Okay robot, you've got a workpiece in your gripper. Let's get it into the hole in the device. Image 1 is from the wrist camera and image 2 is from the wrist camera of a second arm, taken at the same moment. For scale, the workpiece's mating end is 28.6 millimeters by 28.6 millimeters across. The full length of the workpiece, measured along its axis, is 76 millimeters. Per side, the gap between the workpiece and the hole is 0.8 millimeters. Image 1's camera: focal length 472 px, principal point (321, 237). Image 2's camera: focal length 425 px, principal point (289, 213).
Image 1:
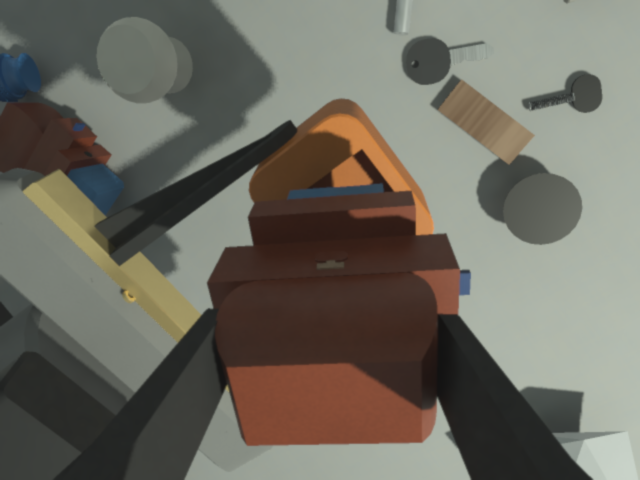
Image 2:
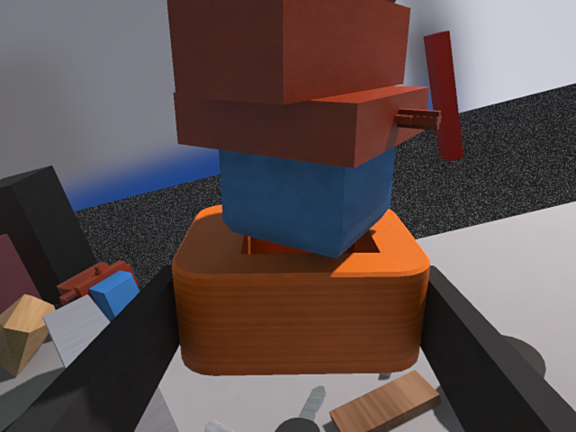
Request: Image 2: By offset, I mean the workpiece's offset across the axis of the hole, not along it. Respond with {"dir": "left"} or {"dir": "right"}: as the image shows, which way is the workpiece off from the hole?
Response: {"dir": "right"}
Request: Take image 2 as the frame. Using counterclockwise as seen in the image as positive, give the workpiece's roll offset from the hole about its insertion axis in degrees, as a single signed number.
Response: -32
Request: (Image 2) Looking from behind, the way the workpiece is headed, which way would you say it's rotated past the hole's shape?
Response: Clockwise.
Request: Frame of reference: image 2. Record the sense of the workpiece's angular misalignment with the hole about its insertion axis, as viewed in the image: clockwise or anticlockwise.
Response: clockwise
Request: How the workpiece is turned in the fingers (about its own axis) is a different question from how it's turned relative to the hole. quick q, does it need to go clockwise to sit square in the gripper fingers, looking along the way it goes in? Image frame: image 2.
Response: yes
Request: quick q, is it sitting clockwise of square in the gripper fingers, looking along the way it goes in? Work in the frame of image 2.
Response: no
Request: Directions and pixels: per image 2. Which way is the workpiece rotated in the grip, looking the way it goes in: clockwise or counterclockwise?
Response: counterclockwise
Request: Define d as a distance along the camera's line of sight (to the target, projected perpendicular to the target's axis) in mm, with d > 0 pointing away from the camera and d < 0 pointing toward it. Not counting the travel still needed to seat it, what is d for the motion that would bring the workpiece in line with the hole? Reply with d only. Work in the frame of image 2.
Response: 5.1
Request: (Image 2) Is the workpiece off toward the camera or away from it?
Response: toward
